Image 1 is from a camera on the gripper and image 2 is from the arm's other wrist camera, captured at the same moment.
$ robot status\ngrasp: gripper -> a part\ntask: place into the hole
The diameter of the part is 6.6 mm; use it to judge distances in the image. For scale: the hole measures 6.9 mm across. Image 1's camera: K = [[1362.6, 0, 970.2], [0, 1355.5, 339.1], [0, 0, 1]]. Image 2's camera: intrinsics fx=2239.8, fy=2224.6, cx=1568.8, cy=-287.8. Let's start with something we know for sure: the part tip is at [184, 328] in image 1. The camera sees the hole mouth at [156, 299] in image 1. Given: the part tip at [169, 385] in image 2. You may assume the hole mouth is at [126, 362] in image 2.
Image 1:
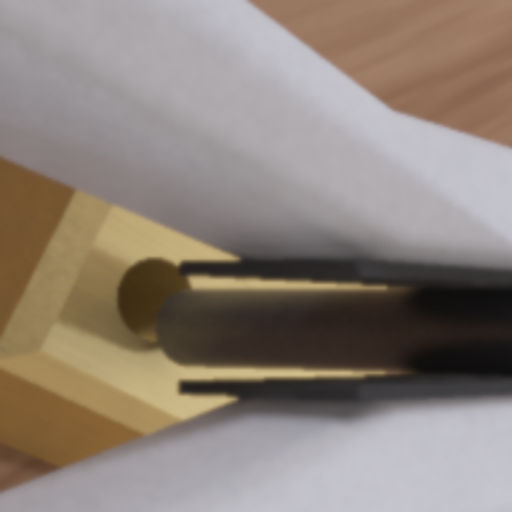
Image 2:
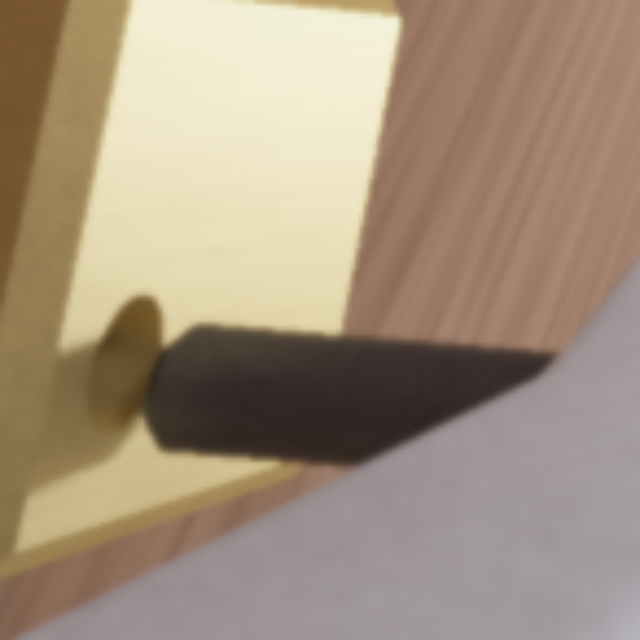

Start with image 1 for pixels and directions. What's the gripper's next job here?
Move the part 2 mm toward the top of the picture and 2 mm to the near side. Then guide it straight in.
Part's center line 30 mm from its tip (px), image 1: [475, 331]
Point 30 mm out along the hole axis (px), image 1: [447, 299]
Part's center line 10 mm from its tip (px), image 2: [371, 402]
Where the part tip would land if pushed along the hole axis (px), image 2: [148, 384]
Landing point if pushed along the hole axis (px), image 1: [175, 327]
